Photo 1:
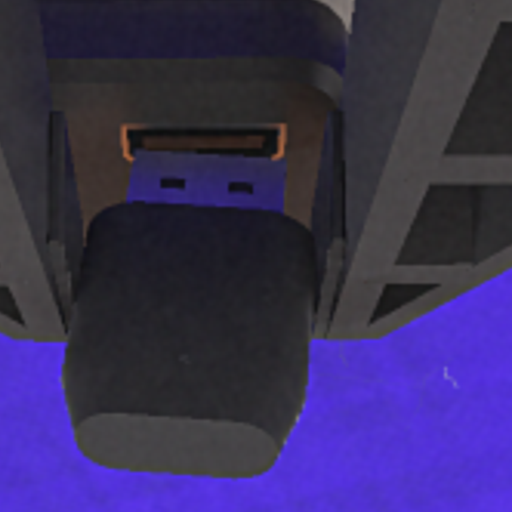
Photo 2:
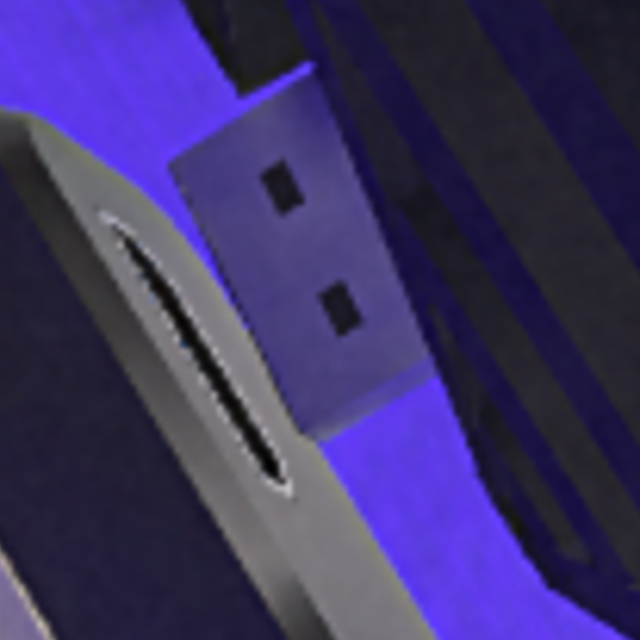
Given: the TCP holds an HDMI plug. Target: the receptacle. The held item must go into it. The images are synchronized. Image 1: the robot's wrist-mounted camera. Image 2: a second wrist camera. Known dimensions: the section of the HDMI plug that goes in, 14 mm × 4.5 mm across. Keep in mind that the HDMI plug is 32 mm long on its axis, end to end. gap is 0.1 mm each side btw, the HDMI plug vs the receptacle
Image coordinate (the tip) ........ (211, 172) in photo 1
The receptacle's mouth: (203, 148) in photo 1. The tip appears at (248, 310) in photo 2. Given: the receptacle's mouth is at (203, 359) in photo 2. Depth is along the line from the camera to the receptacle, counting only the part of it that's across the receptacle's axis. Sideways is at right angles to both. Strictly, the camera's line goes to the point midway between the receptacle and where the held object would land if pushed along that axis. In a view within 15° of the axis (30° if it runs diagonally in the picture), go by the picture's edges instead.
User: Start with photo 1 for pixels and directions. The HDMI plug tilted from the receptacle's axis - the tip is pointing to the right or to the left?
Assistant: Right
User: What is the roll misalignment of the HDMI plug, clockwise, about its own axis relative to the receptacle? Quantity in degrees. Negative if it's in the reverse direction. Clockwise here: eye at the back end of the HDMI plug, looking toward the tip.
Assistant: 0
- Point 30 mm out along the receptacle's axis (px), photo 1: (205, 397)
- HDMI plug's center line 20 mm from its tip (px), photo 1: (190, 335)
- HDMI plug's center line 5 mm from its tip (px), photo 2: (341, 253)
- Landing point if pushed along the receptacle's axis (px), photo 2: (198, 348)
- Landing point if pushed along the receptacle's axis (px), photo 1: (210, 150)
